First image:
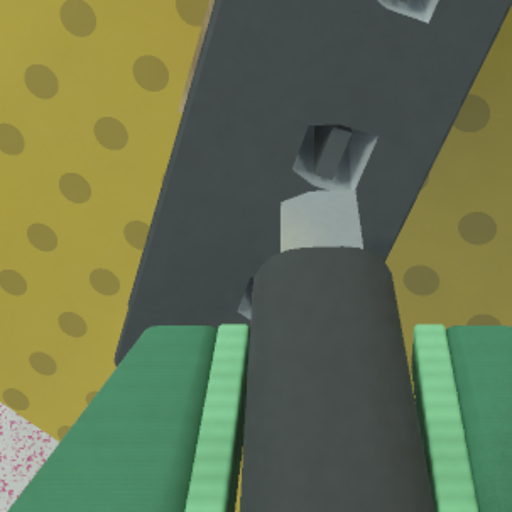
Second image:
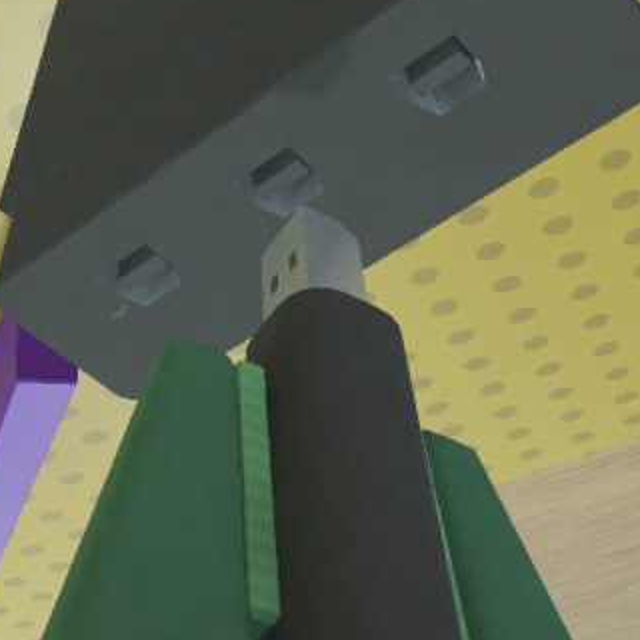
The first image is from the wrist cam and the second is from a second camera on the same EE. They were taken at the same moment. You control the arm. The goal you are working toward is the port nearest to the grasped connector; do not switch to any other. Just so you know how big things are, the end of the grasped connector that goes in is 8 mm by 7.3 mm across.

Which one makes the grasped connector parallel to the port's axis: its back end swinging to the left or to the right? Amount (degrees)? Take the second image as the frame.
1° right
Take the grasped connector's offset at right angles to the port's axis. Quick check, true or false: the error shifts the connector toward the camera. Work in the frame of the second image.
True
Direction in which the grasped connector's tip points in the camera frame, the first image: [-0.05, -0.53, 0.85]
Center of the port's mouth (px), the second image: [282, 185]
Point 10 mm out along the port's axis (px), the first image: [334, 209]
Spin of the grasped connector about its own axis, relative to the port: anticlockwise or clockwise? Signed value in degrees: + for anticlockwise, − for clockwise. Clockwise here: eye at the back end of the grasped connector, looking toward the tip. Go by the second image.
+20
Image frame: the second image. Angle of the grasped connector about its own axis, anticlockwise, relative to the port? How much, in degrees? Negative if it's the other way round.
+20
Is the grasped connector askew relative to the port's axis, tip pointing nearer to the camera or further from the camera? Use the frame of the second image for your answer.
Further
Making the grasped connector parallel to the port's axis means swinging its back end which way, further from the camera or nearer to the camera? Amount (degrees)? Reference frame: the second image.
2° further
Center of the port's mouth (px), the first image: [332, 157]
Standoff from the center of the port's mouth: 9.4 mm
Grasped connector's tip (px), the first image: [318, 223]
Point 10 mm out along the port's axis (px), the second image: [289, 254]
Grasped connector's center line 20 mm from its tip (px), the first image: [327, 373]
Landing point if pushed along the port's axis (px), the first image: [318, 173]
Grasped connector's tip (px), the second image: [312, 243]
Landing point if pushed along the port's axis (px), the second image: [303, 178]
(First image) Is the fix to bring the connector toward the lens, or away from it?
Toward the lens, 2.0 mm.
